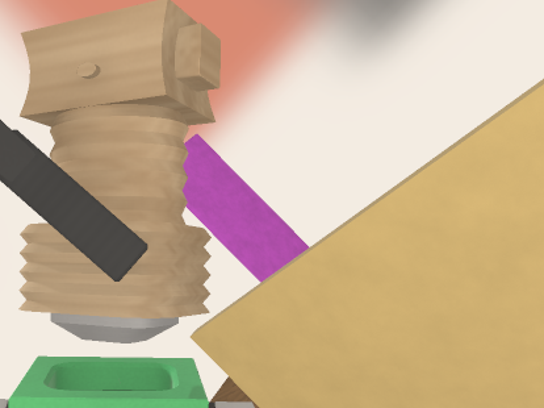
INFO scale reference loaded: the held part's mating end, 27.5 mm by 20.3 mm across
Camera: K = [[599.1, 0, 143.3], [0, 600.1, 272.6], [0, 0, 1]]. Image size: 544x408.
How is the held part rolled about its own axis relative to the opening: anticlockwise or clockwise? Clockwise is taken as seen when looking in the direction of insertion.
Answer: Clockwise
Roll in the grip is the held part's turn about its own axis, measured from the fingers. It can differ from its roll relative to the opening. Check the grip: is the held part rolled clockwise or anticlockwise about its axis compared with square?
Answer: Clockwise
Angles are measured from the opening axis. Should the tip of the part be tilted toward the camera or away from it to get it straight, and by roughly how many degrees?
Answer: Away from the camera, 6°
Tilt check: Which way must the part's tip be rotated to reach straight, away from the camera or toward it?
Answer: The tip must be rotated 6° away from the camera.
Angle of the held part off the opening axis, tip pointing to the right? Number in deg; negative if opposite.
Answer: -1
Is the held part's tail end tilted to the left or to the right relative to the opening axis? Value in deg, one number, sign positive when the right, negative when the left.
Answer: +1
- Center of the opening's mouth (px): (112, 375)
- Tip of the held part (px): (114, 339)
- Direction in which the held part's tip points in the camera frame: [-0.02, 1.00, 0.01]
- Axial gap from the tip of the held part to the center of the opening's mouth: 8.1 mm
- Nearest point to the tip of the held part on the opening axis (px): (112, 341)
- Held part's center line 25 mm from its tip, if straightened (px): (115, 234)
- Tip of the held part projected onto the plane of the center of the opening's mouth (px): (114, 372)
